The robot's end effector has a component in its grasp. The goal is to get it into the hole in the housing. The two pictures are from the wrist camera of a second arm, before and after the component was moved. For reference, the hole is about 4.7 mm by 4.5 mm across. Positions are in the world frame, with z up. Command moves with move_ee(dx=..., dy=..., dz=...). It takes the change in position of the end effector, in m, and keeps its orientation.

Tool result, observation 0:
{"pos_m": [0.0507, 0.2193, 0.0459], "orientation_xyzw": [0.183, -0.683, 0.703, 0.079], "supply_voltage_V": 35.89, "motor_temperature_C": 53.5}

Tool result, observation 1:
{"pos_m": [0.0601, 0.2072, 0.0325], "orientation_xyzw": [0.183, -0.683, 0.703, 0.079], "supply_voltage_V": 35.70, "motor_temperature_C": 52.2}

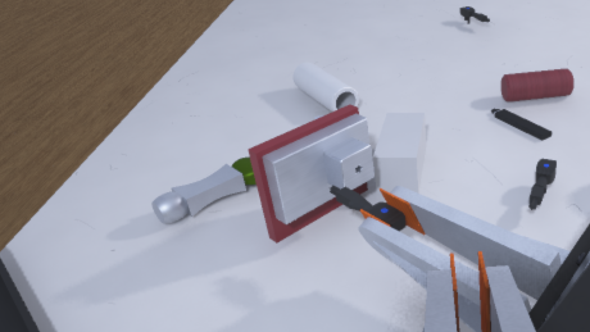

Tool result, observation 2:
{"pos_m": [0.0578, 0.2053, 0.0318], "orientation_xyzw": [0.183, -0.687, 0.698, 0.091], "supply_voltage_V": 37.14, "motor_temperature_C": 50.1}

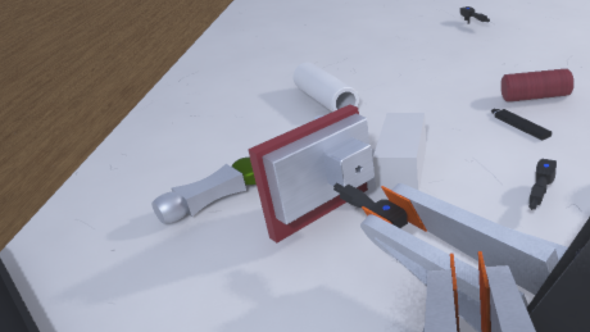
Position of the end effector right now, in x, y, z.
[0.0578, 0.2053, 0.0318]
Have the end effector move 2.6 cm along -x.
move_ee(dx=-0.0260, dy=0.0000, dz=0.0000)
